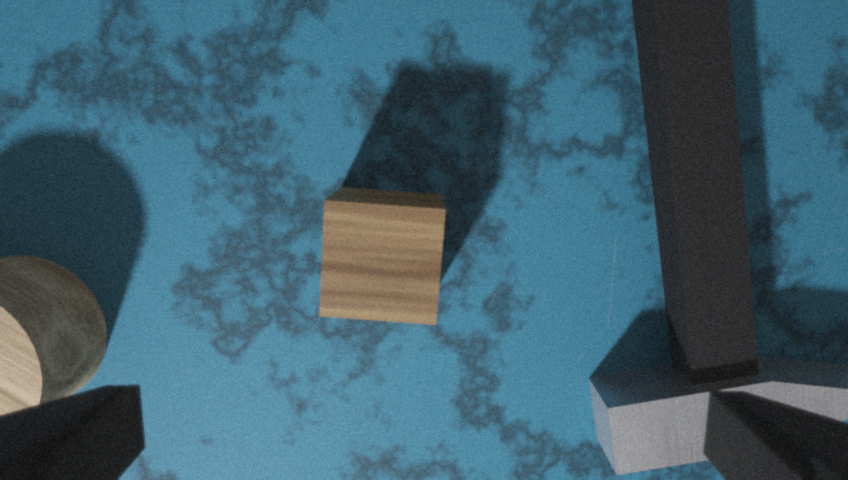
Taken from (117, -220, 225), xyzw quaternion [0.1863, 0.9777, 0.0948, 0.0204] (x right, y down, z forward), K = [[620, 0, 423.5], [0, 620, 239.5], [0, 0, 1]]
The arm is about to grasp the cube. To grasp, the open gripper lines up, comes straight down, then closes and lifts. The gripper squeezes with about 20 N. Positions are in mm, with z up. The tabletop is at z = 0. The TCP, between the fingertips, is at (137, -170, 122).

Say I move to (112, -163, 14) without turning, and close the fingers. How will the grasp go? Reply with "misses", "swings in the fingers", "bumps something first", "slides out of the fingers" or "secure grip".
bumps something first

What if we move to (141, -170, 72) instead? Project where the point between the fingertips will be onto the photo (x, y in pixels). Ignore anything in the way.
(412, 331)

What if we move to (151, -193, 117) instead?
(308, 323)

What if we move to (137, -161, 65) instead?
(438, 350)

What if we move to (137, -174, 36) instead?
(420, 278)

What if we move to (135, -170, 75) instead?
(432, 327)

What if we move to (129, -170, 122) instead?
(463, 404)
